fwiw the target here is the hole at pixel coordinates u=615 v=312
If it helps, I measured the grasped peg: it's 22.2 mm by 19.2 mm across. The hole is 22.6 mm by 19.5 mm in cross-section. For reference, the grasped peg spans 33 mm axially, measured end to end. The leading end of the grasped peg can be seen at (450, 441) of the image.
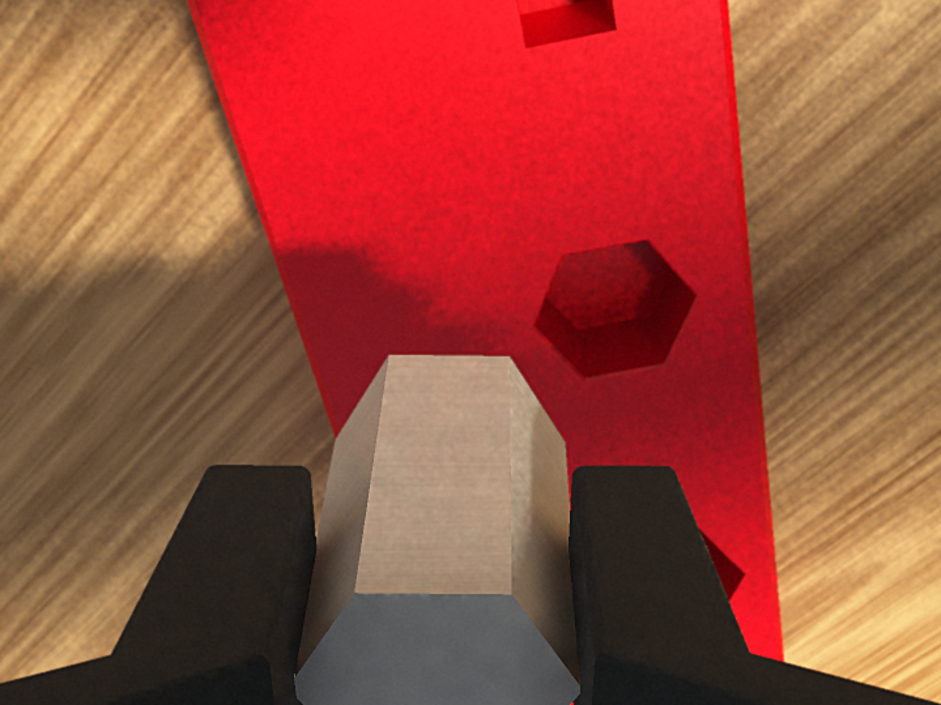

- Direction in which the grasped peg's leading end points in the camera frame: [-0.01, -0.58, 0.81]

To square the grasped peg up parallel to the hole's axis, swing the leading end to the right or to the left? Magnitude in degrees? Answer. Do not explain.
Left, 2°

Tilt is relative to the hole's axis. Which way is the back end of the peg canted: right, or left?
It's canted left.
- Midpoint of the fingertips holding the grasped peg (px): (443, 550)

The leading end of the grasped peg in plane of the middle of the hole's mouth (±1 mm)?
No

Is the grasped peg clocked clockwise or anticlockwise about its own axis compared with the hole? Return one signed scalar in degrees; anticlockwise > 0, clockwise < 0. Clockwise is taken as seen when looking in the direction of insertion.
-12

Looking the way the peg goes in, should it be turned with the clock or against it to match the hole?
Against it
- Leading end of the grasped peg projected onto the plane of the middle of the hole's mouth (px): (451, 222)
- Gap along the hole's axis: 0.0497 m

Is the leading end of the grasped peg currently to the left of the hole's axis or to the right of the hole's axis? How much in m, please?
Left, 0.0202 m

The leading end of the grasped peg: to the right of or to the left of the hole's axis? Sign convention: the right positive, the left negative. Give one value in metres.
-0.0202

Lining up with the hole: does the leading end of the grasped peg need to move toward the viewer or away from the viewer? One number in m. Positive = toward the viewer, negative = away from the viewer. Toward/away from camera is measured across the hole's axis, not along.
-0.0163

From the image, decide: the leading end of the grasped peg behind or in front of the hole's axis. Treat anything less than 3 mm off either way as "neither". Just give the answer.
In front
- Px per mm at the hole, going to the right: 7.3
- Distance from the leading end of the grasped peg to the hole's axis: 0.0260 m
